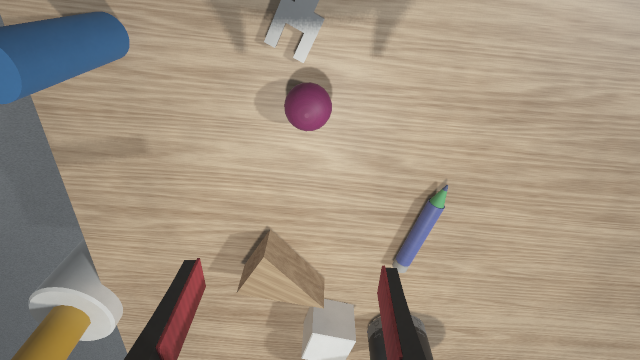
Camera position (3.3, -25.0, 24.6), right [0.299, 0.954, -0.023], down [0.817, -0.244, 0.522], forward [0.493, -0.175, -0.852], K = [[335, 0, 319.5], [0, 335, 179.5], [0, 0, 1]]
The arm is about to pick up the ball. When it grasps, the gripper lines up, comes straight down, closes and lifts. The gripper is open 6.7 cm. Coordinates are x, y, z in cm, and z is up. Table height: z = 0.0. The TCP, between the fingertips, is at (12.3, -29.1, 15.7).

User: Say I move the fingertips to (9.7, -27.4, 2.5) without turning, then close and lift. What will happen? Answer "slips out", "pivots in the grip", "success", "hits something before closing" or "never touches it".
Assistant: slips out

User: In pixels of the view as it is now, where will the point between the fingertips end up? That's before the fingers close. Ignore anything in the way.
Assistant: (321, 94)

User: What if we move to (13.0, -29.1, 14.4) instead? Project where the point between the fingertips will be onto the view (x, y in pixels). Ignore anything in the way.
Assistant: (299, 264)

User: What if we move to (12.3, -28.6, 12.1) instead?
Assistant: (309, 216)

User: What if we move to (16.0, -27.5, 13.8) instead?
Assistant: (355, 292)
